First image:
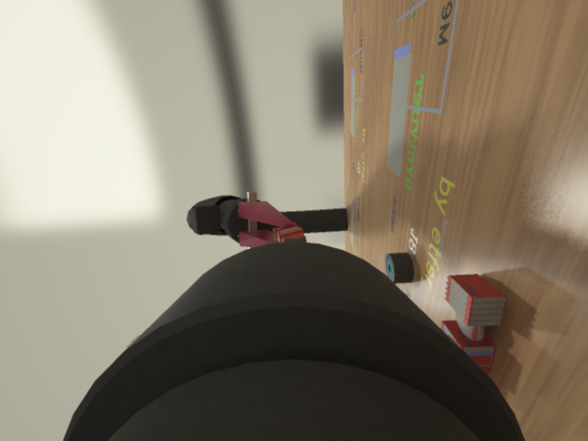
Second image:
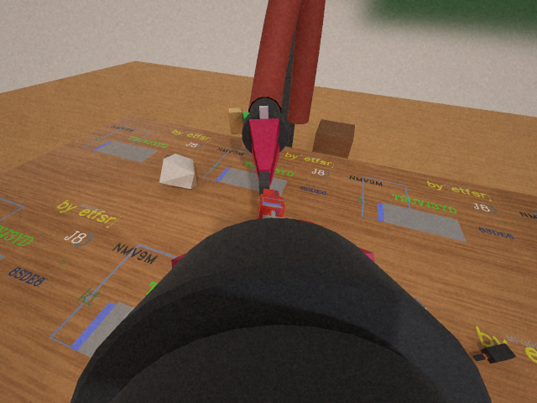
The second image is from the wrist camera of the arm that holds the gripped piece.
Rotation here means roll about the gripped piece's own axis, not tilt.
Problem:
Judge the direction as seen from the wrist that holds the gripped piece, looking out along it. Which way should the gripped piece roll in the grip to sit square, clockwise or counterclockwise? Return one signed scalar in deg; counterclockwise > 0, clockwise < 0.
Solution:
13

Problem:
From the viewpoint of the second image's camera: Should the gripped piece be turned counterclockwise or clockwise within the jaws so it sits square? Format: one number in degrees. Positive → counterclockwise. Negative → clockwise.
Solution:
13

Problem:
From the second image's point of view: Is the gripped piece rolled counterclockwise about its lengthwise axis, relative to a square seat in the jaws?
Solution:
no

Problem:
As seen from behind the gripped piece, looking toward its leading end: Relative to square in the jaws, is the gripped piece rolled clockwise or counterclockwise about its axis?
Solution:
clockwise
